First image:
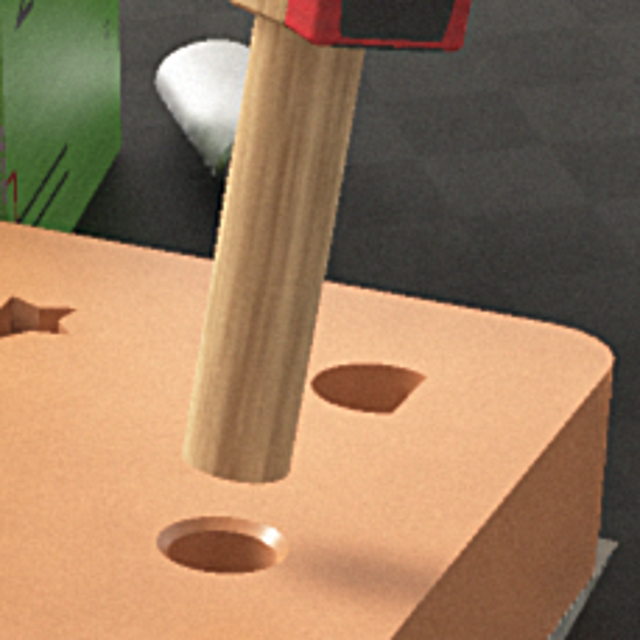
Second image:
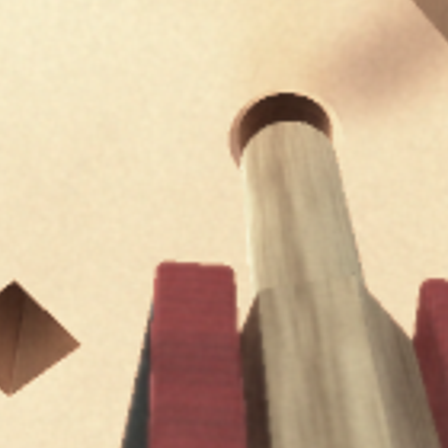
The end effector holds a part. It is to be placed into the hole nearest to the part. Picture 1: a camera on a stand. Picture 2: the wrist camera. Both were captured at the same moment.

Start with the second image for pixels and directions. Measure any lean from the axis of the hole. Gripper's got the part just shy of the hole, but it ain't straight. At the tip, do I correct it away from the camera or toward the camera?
Toward
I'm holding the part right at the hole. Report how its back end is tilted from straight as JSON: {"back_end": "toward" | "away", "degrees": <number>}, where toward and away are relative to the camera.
{"back_end": "toward", "degrees": 7.0}
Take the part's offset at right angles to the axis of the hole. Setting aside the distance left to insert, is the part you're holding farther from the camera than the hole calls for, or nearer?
Nearer
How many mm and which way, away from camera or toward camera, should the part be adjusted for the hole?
0.9 mm away from the camera.
